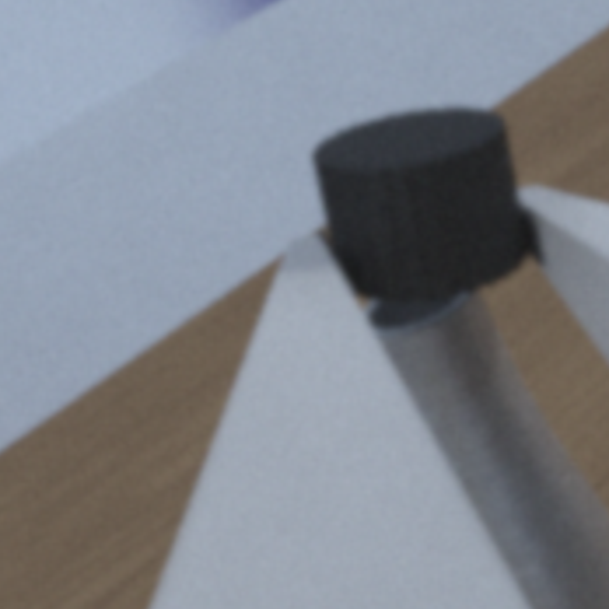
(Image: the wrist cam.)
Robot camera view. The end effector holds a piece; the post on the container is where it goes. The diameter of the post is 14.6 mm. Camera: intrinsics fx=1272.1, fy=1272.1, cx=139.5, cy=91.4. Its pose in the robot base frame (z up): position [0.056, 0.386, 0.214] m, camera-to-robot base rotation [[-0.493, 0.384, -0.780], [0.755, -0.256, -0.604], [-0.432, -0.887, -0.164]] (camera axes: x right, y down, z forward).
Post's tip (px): (415, 301)
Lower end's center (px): (431, 263)
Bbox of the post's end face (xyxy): [356, 268, 475, 336]
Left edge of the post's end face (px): (357, 325)
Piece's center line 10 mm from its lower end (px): (415, 179)
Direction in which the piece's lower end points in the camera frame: [0.23, 0.95, 0.20]
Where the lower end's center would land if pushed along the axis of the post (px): (449, 302)

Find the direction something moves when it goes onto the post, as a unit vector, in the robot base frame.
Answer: [0.00, 0.00, -1.00]

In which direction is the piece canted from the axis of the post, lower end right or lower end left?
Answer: Left

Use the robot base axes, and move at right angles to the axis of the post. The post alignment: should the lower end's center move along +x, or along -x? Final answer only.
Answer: -x

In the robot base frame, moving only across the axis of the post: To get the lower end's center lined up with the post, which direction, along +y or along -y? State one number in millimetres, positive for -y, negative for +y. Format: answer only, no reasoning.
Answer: 5

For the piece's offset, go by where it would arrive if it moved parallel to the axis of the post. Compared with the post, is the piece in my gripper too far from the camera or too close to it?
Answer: It's too close to the camera.

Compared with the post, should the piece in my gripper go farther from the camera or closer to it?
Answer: It should go farther from the camera.
